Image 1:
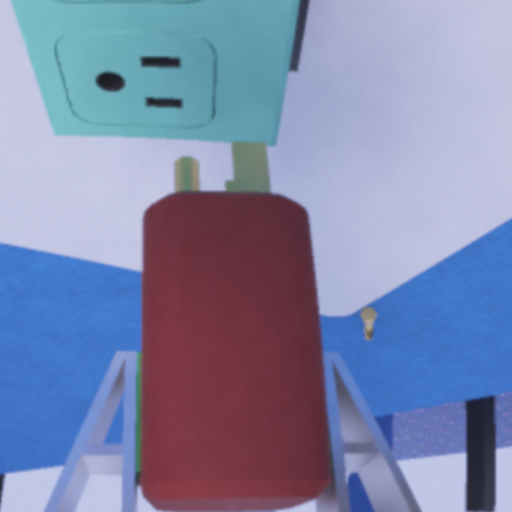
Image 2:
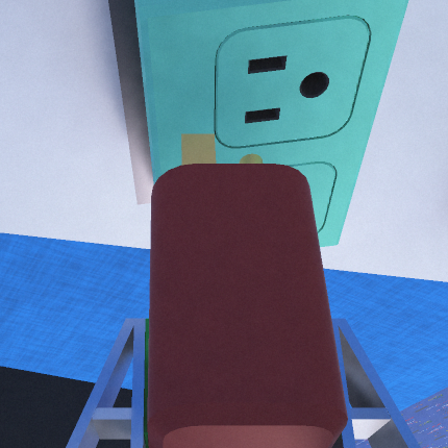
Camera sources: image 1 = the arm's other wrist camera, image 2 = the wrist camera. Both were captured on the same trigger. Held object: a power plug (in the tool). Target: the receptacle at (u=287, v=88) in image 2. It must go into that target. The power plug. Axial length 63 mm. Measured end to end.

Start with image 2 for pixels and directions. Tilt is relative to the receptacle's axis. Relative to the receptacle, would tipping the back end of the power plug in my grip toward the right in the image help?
Yes
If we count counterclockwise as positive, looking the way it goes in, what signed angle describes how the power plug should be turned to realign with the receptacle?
3°
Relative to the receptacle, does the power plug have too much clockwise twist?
Yes.
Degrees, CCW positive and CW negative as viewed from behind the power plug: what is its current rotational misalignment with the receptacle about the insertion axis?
-3°
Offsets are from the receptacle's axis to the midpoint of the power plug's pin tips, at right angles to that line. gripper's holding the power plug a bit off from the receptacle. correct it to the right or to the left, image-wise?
to the right
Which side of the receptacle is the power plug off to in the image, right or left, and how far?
Left, 17.0 mm
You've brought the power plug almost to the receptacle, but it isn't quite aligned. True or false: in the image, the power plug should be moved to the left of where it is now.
False
